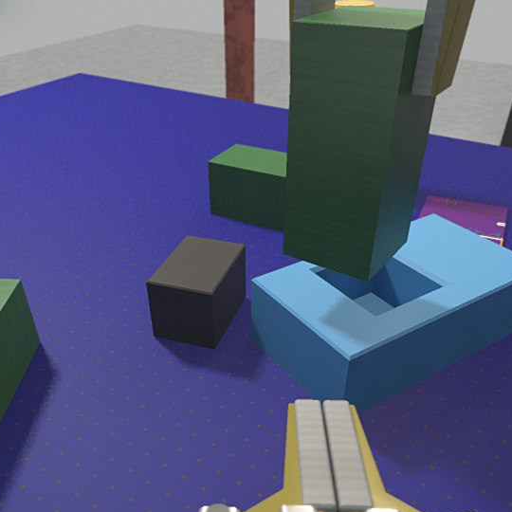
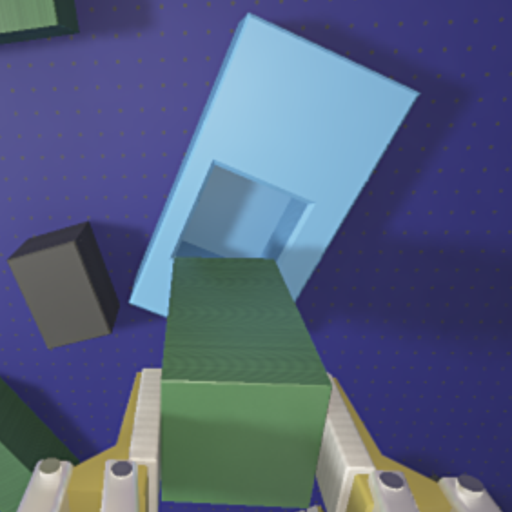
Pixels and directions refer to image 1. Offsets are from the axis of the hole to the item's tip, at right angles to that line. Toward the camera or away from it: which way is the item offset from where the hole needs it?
Toward

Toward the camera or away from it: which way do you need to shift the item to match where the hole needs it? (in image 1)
Away

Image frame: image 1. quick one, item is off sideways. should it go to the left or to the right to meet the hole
to the right

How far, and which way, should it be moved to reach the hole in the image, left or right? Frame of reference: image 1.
16 mm right

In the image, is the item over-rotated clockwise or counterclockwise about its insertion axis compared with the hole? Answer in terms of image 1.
counterclockwise
